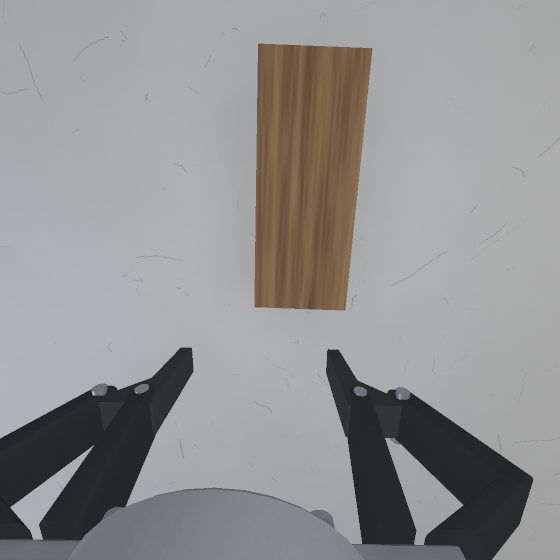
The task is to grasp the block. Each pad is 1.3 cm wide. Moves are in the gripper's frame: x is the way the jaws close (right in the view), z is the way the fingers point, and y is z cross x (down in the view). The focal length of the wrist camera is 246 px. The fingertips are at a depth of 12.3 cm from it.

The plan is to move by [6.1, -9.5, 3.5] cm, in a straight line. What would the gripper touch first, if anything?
The block

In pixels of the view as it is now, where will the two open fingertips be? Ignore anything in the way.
[313, 172] and [435, 173]
